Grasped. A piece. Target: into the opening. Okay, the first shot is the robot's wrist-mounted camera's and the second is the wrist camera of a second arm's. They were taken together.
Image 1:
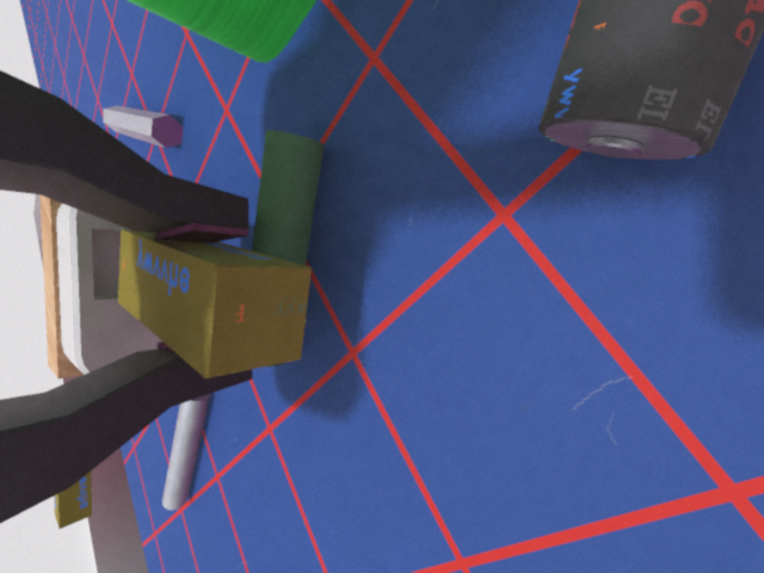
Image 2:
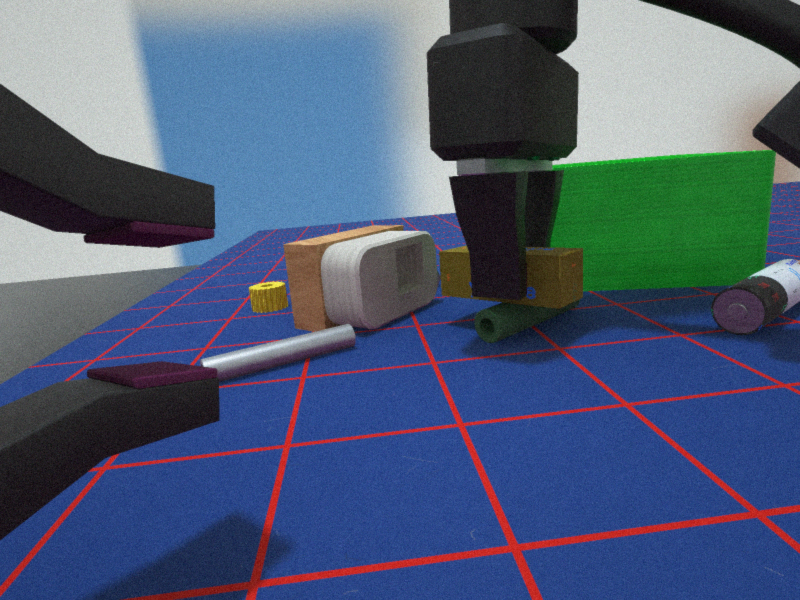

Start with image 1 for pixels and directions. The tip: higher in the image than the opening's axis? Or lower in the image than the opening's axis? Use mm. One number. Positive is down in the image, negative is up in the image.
-0.1
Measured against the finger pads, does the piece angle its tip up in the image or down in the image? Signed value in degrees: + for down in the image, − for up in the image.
-13
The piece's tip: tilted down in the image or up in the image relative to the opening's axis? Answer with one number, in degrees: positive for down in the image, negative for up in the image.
-7
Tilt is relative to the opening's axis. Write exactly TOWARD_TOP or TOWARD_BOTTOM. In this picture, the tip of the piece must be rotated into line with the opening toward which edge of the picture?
TOWARD_BOTTOM
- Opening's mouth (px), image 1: (134, 264)
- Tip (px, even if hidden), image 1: (160, 267)
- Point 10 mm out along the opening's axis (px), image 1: (143, 265)
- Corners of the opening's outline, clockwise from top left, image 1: (91, 228), (170, 233), (171, 295), (94, 299)
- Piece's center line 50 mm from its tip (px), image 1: (231, 302)
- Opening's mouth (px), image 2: (410, 268)
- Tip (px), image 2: (453, 269)
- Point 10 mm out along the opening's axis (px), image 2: (425, 268)
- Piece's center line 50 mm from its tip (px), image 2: (540, 275)
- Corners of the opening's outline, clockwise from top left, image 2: (395, 249), (421, 241), (424, 285), (399, 295)
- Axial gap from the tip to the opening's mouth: 27.3 mm
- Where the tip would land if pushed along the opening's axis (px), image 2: (410, 267)
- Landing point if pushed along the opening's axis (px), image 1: (134, 264)
